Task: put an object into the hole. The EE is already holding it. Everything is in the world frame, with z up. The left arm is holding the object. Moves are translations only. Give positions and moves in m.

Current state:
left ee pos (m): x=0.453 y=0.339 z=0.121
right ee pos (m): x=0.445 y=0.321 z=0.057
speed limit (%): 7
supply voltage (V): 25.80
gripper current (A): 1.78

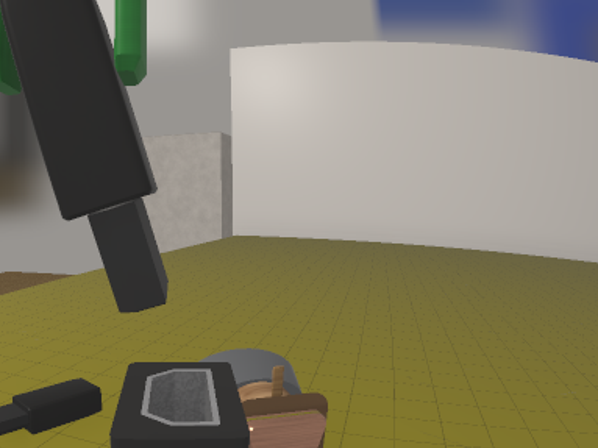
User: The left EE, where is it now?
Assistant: x=0.453 y=0.339 z=0.121
